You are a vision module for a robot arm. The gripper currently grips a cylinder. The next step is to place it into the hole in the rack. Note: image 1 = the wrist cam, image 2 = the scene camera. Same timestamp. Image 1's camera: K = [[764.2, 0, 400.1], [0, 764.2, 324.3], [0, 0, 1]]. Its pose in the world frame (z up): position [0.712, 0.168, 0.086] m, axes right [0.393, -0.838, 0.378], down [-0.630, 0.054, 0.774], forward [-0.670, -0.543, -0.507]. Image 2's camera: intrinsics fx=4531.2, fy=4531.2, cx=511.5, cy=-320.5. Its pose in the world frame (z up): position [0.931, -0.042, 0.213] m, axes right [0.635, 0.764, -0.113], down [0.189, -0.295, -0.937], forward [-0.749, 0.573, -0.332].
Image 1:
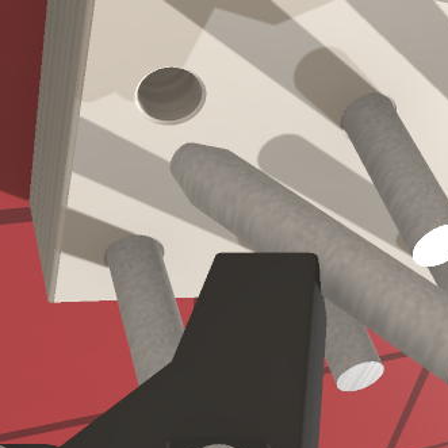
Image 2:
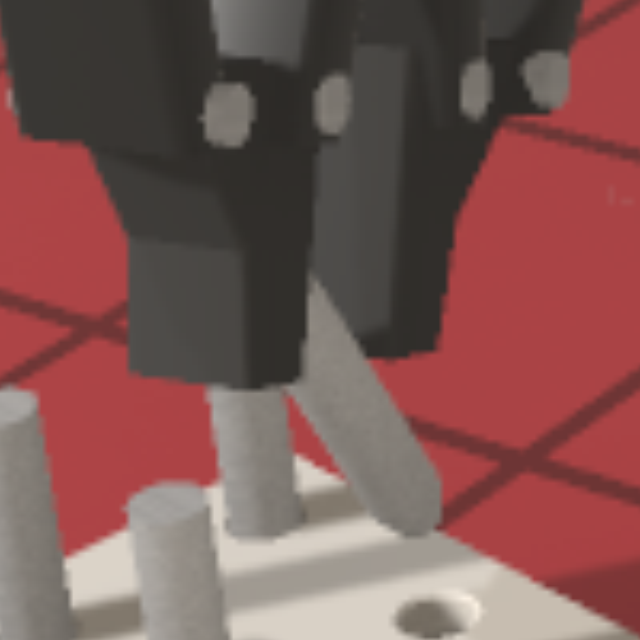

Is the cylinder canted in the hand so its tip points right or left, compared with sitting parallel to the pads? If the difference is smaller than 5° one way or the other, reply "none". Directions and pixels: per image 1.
Left

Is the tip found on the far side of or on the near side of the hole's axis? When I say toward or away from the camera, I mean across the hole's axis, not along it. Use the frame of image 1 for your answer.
Far side

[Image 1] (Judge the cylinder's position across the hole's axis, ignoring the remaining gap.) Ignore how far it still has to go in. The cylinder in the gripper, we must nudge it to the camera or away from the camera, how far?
To the camera, 1 mm.

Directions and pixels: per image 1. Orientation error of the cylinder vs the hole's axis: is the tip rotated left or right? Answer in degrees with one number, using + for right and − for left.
-29

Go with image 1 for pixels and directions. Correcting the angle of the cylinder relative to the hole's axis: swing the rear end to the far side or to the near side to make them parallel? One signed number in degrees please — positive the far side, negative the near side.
-2
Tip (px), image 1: (185, 160)
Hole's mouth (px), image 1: (170, 96)
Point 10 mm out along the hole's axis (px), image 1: (194, 161)
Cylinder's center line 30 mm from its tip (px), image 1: (426, 323)
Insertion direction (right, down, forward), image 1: [-0.38, -0.77, 0.51]
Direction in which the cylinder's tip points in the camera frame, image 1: [-0.78, -0.54, 0.33]
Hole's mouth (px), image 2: (437, 615)
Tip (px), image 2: (418, 517)
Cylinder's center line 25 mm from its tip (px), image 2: (310, 348)
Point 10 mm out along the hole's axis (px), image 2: (423, 507)
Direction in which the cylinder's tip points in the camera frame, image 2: [0.32, 0.65, 0.69]
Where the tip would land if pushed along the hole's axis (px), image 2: (431, 608)
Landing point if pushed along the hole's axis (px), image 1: (166, 105)

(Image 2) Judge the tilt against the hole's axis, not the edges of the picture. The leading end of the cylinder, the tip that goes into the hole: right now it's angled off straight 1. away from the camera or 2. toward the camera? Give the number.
1

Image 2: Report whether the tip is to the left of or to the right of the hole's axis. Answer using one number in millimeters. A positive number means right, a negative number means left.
0
